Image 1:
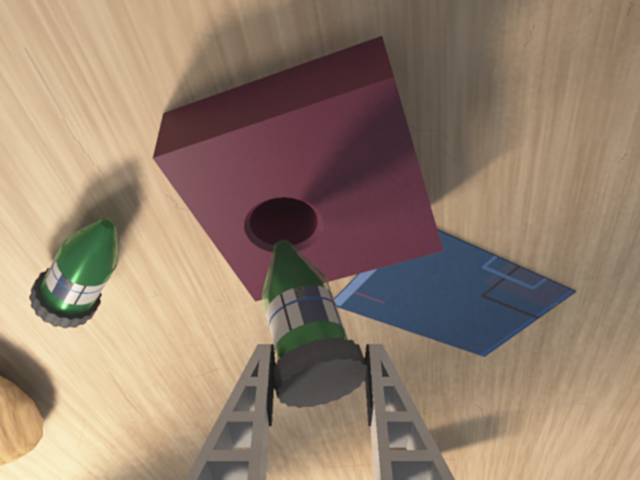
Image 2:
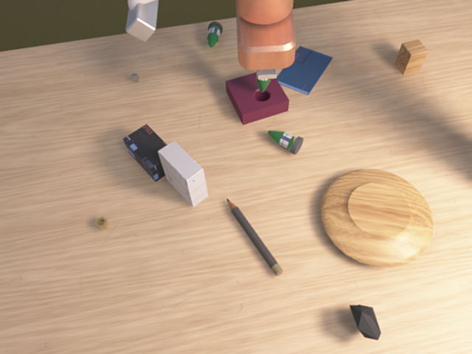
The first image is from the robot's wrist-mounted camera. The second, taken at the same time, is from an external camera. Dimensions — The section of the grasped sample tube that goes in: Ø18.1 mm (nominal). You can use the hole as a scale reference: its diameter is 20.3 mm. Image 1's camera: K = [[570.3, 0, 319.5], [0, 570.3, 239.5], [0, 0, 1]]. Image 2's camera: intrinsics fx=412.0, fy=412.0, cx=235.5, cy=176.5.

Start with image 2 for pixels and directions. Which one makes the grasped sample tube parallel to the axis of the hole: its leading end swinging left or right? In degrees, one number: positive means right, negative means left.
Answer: 3.0

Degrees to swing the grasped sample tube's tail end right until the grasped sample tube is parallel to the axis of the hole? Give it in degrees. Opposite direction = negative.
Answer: -3.0

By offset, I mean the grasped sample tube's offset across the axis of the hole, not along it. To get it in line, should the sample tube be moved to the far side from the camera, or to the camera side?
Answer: To the far side from the camera, 1 mm.

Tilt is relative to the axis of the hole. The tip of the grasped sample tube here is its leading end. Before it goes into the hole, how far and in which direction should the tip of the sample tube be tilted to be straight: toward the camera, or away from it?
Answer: 12.0° away from the camera

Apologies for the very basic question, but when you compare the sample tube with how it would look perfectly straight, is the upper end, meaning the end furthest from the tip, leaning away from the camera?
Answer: Yes
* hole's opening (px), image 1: (283, 226)
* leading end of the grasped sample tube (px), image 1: (282, 245)
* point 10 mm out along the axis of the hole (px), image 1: (284, 251)
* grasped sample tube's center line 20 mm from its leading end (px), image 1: (298, 301)
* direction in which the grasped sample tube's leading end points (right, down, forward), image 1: [-0.26, -0.74, 0.62]
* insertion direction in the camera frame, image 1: [-0.06, -0.72, 0.70]
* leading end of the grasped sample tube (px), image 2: (262, 91)
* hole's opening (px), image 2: (262, 94)
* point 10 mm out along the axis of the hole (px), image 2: (262, 89)
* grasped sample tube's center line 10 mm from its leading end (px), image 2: (262, 84)
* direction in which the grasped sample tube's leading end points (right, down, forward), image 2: [-0.03, 0.70, 0.72]
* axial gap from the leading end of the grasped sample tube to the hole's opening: 8 mm
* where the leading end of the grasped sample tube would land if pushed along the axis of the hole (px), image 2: (262, 95)
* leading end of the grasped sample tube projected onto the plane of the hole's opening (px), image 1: (281, 226)
